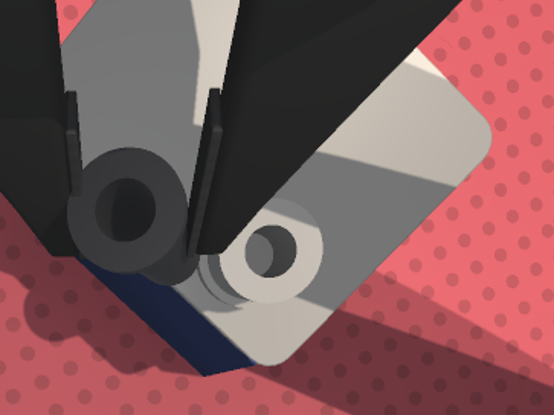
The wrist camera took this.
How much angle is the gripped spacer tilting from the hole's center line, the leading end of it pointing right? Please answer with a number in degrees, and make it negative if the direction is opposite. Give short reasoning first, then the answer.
Leading end at (169, 254)
30 mm back along its center line: (128, 213)
If it were straight, that would be at (179, 243)
The difference has a component of 51.0 px left
At about 9.42 px/mm, that's 51.0 / 9.42 = 5.4 mm
Its rear end leans asin(5.4 / 30) = 10° that way, so its leading end points right
Final answer: 10

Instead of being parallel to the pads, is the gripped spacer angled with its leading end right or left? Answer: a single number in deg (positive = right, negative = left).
13

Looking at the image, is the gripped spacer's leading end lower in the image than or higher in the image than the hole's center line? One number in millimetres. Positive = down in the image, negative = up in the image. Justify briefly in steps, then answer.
Leading end at (169, 254), hole at (270, 251)
Gap along the axis ≈ 29.3 mm
Pushed straight in, it lands at (164, 259)
Its miss has a component of 8.1 px down in the image
Scale that way ≈ 5.33 px/mm
Offset = 8.1 / 5.33 = 1.5 mm
Final answer: 1.5

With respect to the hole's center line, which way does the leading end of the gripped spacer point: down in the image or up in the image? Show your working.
Leading end at (169, 254)
30 mm back along its center line: (128, 213)
If it were straight, that would be at (179, 243)
The difference has a component of 30.9 px up in the image
At about 9.75 px/mm, that's 30.9 / 9.75 = 3.2 mm
Its rear end leans asin(3.2 / 30) = 6° that way, so its leading end points down in the image
Final answer: Down

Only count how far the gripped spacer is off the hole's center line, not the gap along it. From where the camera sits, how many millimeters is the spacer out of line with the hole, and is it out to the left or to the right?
20.4 mm, to the left

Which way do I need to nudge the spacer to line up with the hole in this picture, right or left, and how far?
Right, 20.4 mm
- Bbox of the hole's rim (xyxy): [244, 224, 296, 277]
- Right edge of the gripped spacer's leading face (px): (200, 253)
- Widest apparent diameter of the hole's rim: 54 px
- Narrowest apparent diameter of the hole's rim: 51 px
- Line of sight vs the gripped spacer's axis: 12°
